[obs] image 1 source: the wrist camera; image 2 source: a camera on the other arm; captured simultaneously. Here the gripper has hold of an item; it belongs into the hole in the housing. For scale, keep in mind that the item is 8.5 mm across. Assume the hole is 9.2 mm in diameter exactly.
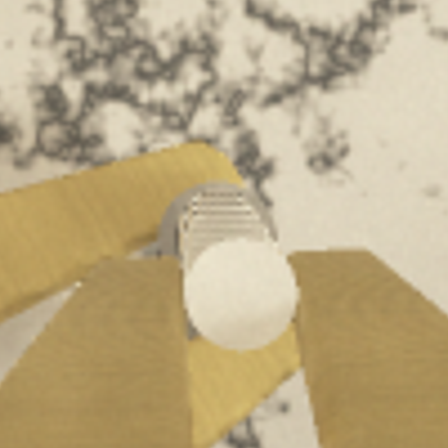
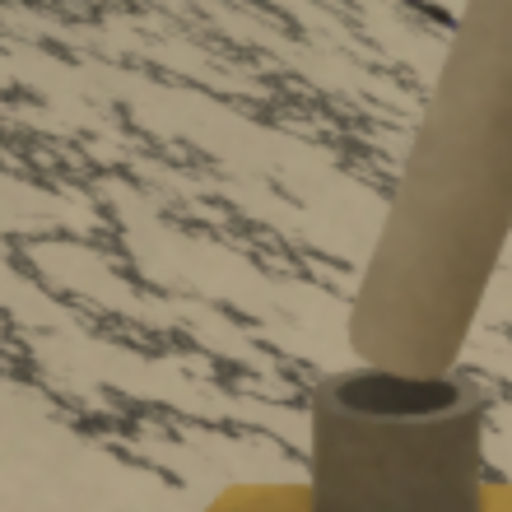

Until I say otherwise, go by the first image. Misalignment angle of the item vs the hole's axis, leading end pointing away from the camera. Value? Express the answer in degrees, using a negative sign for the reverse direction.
21
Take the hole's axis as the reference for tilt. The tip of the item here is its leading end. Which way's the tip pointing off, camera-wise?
Away from the camera.
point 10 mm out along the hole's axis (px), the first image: (220, 211)
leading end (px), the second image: (397, 350)
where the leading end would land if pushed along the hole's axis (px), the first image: (217, 238)
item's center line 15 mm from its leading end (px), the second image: (466, 175)
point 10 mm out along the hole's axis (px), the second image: (398, 264)
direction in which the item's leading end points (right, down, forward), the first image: [0.01, -0.02, 1.00]
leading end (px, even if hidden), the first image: (218, 229)
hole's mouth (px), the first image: (217, 238)
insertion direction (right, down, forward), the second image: [0.00, 0.95, 0.31]
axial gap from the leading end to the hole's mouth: 3.4 mm
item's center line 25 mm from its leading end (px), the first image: (227, 253)
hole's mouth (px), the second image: (397, 393)
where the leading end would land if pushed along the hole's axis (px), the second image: (397, 393)
